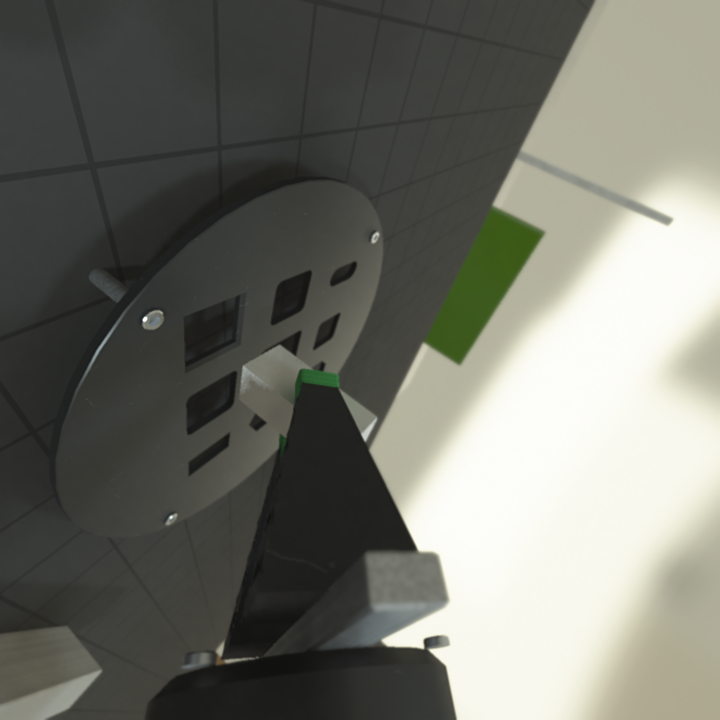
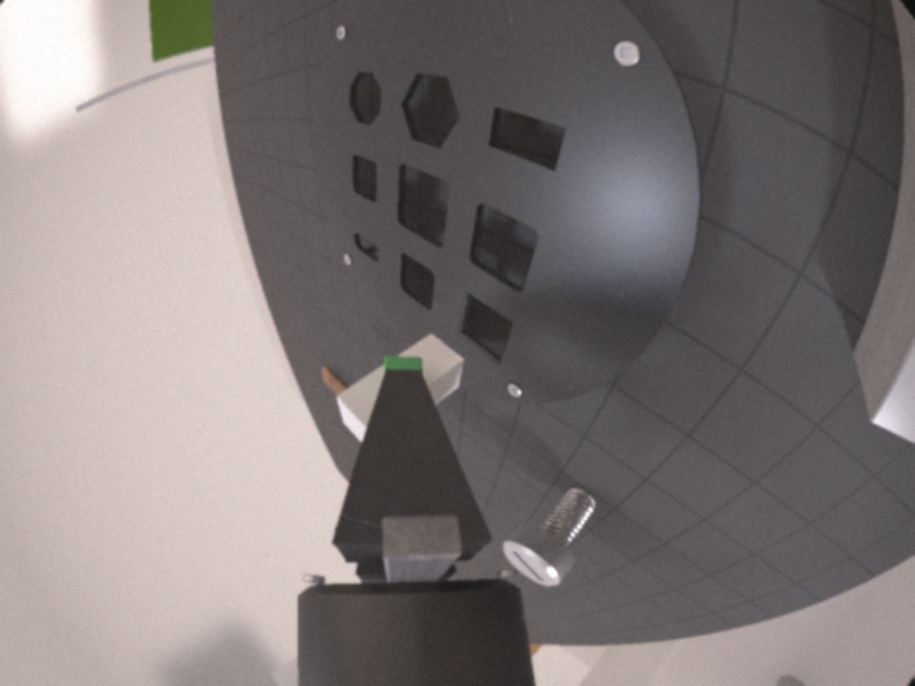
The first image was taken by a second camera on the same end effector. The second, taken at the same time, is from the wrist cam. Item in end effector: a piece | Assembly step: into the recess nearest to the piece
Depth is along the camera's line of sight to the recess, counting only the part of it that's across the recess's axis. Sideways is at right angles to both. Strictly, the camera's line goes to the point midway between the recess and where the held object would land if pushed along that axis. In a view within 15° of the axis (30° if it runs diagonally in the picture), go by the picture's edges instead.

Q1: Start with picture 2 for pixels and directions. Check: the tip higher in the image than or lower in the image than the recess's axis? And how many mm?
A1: 1.8 mm lower

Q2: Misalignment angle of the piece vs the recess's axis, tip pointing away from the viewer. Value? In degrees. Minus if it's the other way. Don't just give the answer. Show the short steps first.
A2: If it were straight, the piece would be seen about 60° from end-on
It's seen about 59° from end-on
Its back end leans 60 - 59 = 1° toward the viewer, so its tip points away from the viewer
Final answer: +1

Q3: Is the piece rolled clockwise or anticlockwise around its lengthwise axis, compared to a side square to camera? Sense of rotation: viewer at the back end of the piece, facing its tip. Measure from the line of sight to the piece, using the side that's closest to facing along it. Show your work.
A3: Across its tip, its midline runs from (430, 348) to (461, 373)
Square to the camera, that would run from (432, 342) to (458, 377)
So it's rolled about 28° anticlockwise
Final answer: anticlockwise

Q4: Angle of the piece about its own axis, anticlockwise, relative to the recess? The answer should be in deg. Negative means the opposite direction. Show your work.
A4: Across its tip, its midline runs from (430, 348) to (461, 373)
Matched to the recess, that would run from (430, 348) to (461, 373)
So it's rolled about 0°
Final answer: 0

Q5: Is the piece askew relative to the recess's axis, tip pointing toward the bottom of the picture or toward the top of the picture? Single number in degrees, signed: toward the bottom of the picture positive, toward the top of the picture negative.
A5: -1

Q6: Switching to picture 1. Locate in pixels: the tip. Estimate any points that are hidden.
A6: (258, 371)

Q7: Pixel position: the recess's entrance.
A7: (216, 332)

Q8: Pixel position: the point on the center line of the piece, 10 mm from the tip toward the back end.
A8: (280, 388)

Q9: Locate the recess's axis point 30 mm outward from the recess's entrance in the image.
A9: (279, 380)

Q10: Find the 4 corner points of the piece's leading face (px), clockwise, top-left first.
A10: (242, 364), (278, 344), (272, 376), (238, 398)

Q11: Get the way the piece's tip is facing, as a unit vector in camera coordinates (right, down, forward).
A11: [-0.79, -0.55, 0.27]

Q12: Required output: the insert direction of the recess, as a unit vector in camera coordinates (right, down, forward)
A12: [-0.80, -0.55, 0.26]

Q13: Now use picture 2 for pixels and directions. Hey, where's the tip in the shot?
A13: (445, 360)

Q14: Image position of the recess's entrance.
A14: (482, 329)

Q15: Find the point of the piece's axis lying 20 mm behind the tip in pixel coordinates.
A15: (404, 390)

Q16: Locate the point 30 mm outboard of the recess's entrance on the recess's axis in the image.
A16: (427, 367)

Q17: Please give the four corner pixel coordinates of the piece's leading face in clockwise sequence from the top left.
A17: (431, 333), (464, 358), (458, 386), (429, 361)

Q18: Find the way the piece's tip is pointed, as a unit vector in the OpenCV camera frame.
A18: [0.69, -0.49, 0.54]

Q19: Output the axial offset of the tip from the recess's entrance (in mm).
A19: 22.7

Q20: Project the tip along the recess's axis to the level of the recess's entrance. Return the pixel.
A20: (485, 331)

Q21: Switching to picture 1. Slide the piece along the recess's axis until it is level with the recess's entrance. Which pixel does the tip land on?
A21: (211, 334)
